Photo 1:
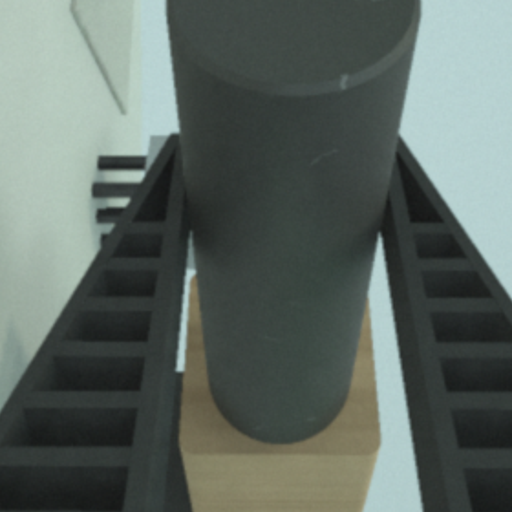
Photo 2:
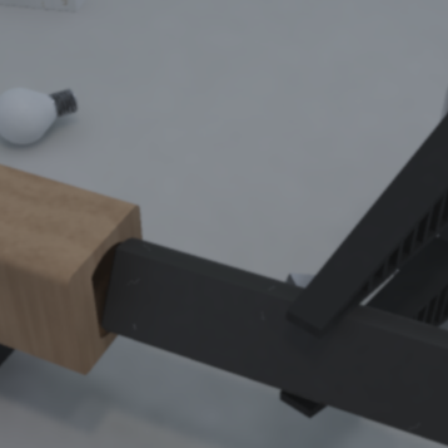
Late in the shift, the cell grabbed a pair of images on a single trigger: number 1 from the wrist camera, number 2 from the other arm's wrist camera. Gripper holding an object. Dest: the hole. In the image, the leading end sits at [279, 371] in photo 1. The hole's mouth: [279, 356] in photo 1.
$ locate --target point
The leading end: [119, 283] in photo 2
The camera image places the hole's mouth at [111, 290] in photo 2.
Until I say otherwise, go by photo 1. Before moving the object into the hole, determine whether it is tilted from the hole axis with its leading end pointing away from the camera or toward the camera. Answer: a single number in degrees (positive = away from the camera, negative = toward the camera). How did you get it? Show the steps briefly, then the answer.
Leading end at [279, 371]
50 mm back along its center line: [284, 239]
If it were straight, that would be at [282, 235]
The difference has a component of 4.6 px toward the camera
At about 5.67 px/mm, that's 4.6 / 5.67 = 0.8 mm
Its rear end leans asin(0.8 / 50) = 1° that way, so its leading end points away from the camera
Final answer: 1
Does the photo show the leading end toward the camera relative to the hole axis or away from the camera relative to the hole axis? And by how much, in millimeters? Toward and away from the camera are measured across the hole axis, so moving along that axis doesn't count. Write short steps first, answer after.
Photo 1: leading end at [279, 371], hole at [279, 356]
Photo 2: leading end at [119, 283], hole at [111, 290]
Let g be the gap along the axis, d the offset away from photo 1's camera, and s the offset to the right in photo 1
s ≈ 0.1 mm
In photo 1 it looks -2.9 mm out along the axis: 0.41 g + 0.91 d = -2.9
In photo 2 it looks 1.6 mm out along the axis: 0.9 g - 0.3 d - 0.31 s = 1.6
Solving: g = 0.7 mm, d = -3.5 mm
Final answer: 3.5 mm toward
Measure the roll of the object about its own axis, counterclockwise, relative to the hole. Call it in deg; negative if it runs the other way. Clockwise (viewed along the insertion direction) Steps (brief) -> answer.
Across its leading end, its midline runs from [223, 337] to [338, 407]
Matched to the hole, that would run from [212, 371] to [346, 372]
So it's rolled about 32° clockwise
Final answer: -32
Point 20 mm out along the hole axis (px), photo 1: [280, 308]
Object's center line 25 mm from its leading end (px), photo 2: [198, 308]
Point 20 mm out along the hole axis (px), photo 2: [173, 311]
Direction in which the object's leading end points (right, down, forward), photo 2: [-0.91, -0.29, 0.29]
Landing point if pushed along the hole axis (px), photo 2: [117, 283]
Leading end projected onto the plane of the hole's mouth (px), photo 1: [279, 373]
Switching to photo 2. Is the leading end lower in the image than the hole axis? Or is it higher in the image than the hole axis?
Higher
